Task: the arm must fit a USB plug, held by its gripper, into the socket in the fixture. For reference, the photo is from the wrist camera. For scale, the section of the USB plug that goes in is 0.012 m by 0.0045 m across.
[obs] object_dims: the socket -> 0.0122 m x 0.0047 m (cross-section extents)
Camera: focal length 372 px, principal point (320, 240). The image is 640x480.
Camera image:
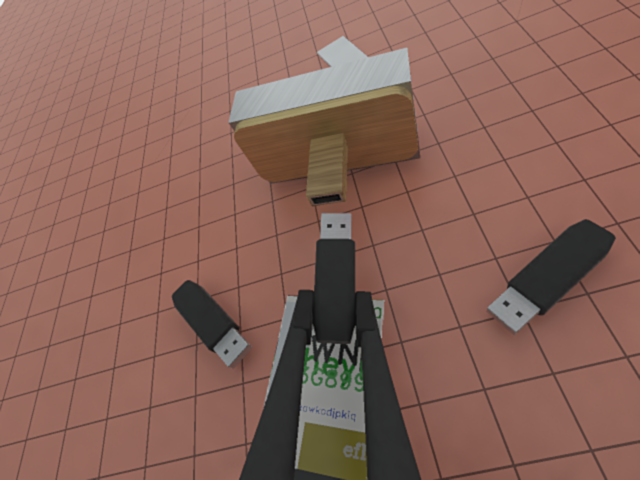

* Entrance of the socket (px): (326, 199)
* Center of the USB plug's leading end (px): (336, 215)
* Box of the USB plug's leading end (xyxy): [321, 212, 351, 218]
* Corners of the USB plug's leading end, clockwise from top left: (321, 212), (351, 213), (351, 218), (321, 217)
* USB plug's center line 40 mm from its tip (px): (334, 314)
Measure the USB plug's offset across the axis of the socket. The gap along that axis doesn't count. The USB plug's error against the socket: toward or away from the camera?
Toward
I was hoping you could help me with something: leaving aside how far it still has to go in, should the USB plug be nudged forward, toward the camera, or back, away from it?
back
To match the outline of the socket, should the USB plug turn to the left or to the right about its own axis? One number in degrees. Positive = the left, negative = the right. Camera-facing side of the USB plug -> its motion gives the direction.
15
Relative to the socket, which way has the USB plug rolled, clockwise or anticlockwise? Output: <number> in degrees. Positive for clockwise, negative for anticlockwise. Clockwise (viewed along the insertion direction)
15
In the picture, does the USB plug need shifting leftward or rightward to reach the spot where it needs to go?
It needs shifting leftward.
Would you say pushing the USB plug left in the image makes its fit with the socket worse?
No
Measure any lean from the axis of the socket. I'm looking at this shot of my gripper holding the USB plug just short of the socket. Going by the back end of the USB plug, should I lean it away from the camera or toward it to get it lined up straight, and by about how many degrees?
Toward the camera, 7°
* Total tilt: 7°
